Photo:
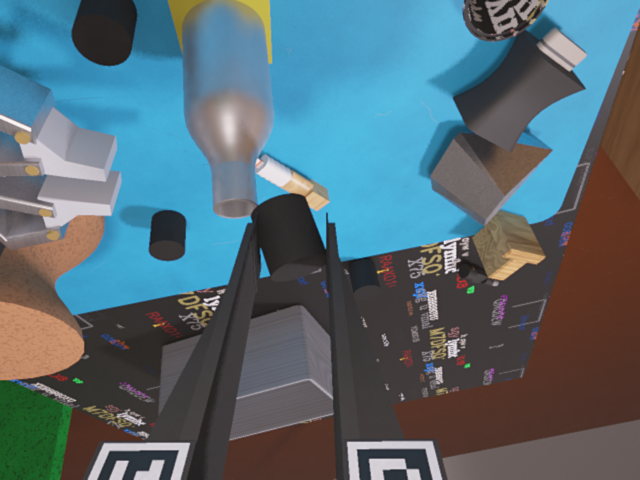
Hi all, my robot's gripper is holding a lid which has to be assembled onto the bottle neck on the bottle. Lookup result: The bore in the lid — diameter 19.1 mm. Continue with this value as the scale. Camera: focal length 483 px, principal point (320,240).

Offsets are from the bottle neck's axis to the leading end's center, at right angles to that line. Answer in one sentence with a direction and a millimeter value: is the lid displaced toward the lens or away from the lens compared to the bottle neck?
It is displaced 3 mm toward the lens.

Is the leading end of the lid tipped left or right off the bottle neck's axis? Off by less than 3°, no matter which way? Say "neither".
left

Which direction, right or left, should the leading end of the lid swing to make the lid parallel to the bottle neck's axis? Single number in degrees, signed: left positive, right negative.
-12.8
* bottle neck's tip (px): (235,209)
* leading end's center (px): (278,208)
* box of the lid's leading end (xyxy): [250, 192, 306, 223]
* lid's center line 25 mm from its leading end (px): (299,266)
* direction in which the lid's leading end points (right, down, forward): [-0.34, -0.88, 0.34]
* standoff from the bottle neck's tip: 3 mm
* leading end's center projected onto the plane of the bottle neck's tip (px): (278,202)
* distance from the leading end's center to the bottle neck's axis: 17 mm
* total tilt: 12.8°
